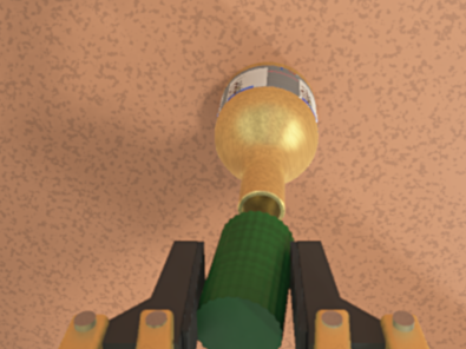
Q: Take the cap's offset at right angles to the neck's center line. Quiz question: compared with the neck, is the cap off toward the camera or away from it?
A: Away from it

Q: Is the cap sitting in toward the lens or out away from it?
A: out

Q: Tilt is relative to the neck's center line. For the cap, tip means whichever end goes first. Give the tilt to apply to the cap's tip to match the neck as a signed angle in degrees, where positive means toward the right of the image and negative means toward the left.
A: -6°

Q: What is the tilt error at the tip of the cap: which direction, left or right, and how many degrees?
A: Right, 6°

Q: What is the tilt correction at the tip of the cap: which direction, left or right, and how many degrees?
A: Left, 6°
